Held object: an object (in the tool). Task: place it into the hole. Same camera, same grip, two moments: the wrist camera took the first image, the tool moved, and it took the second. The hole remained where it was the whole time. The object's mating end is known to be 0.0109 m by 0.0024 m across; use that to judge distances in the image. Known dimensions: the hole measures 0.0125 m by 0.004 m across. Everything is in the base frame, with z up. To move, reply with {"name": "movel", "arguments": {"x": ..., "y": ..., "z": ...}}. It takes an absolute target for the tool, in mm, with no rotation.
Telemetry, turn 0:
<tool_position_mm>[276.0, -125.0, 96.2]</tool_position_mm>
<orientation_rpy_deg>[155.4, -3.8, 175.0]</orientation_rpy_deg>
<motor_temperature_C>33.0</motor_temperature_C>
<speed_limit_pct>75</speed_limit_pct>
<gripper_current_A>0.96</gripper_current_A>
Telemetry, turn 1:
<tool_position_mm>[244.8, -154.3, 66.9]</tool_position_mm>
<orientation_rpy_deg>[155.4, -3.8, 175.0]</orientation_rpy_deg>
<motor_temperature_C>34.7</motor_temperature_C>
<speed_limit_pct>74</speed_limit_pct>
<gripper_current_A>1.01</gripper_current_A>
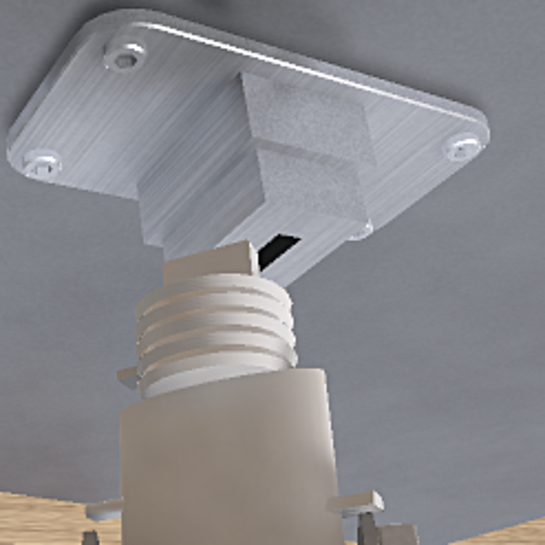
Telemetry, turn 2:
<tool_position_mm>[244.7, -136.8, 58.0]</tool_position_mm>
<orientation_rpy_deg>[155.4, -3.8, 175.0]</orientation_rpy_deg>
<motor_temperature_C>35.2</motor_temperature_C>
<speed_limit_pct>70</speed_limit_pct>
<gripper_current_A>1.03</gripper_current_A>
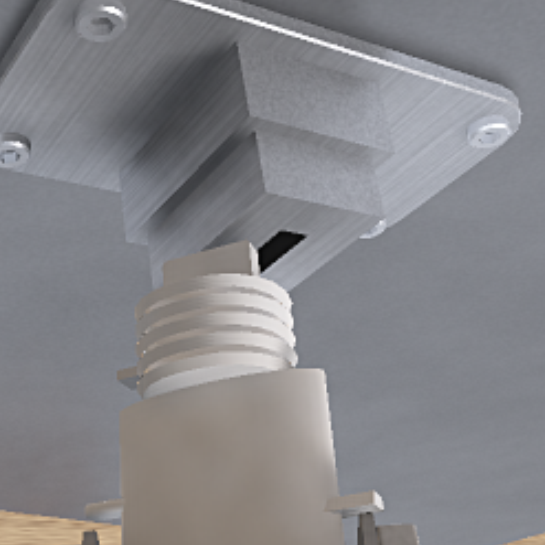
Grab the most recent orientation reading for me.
[155.4, -3.8, 175.0]

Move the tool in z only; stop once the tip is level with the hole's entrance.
{"name": "movel", "arguments": {"x": 244.7, "y": -136.8, "z": 56.9}}

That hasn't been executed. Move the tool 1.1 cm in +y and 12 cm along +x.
{"name": "movel", "arguments": {"x": 364.7, "y": -125.8, "z": 58.0}}
